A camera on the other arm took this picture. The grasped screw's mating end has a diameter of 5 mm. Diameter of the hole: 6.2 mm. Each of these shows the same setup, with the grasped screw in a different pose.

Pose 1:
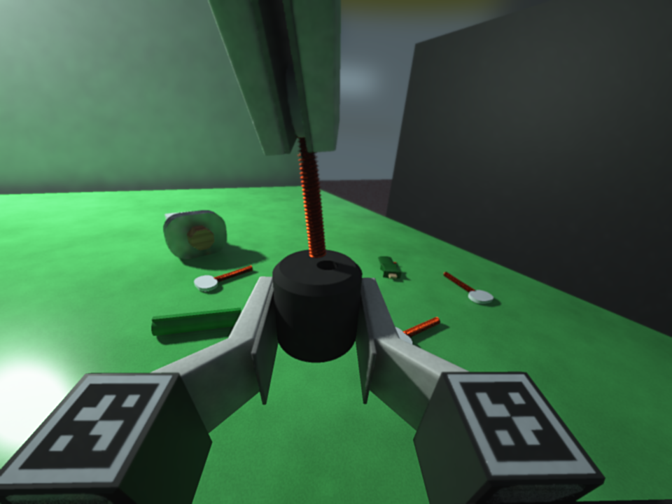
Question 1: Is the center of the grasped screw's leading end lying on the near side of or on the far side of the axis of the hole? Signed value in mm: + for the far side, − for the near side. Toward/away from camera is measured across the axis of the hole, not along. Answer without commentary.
2

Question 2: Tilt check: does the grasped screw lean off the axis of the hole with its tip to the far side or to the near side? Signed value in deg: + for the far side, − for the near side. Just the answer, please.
-0.4
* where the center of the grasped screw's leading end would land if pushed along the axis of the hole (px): (317, 261)

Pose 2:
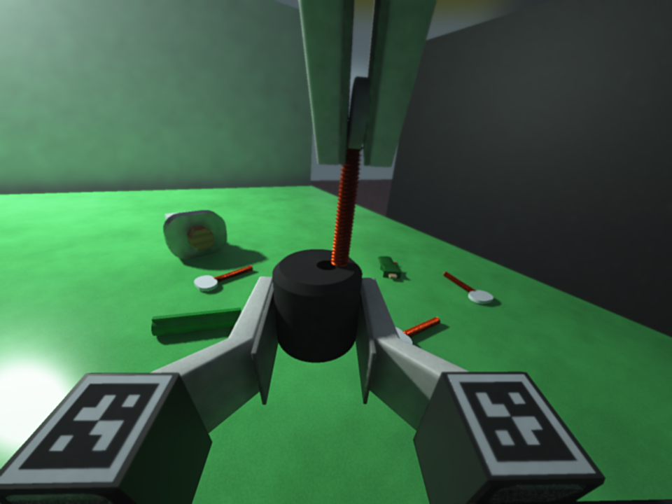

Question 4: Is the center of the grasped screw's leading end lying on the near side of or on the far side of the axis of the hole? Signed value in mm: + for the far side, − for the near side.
1

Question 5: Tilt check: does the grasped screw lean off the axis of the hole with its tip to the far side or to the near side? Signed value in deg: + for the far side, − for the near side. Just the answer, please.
0.3
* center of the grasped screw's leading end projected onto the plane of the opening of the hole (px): (339, 264)

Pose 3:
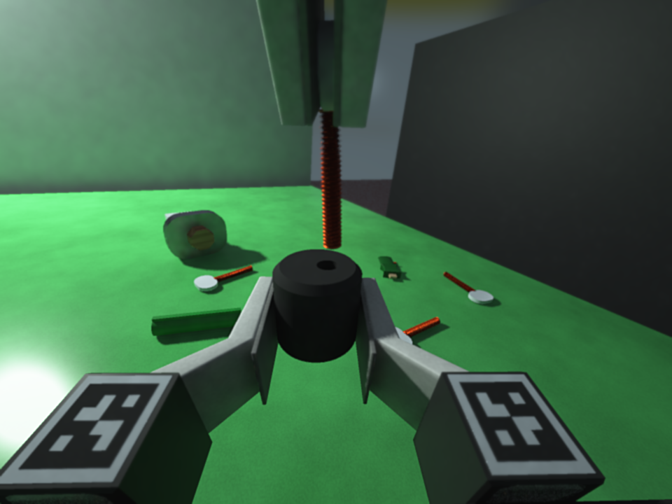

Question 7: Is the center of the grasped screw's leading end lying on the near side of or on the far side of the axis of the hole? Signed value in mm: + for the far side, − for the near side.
-3

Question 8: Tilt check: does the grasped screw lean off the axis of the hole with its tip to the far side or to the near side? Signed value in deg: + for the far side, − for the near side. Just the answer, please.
1.4
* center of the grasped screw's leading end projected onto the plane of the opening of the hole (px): (331, 269)

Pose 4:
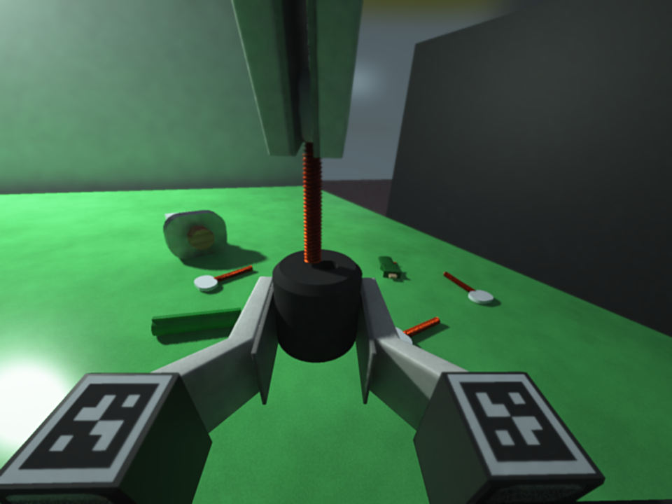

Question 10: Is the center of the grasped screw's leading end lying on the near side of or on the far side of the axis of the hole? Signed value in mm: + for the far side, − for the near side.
1

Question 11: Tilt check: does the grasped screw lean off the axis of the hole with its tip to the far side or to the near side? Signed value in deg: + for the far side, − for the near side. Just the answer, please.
0.0
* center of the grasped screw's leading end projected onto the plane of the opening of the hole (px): (313, 264)

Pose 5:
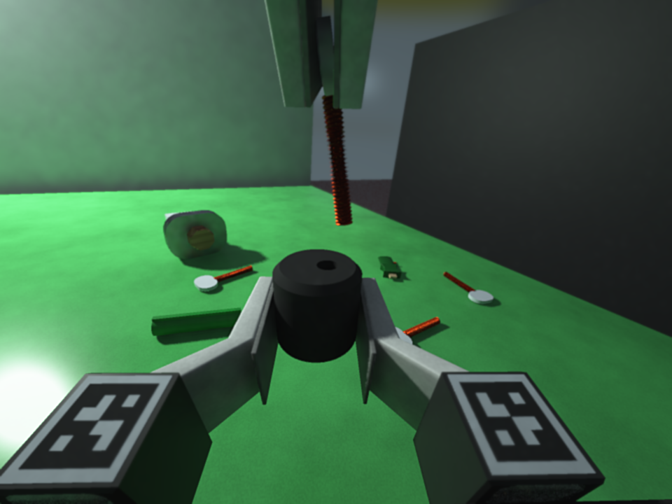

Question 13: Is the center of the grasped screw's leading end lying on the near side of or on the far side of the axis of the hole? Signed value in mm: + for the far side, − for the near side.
4

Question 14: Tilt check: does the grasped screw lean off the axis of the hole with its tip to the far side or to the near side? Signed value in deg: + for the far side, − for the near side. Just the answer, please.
-4.0
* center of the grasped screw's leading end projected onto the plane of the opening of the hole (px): (342, 259)
